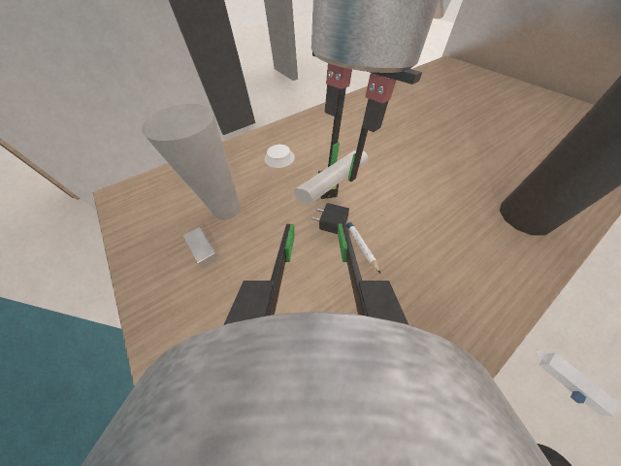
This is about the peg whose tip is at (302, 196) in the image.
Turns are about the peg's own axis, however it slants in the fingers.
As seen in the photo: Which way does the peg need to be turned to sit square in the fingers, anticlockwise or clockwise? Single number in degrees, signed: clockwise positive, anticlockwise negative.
20
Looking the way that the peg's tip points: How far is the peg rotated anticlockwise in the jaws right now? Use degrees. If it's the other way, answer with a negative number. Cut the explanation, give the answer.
-20
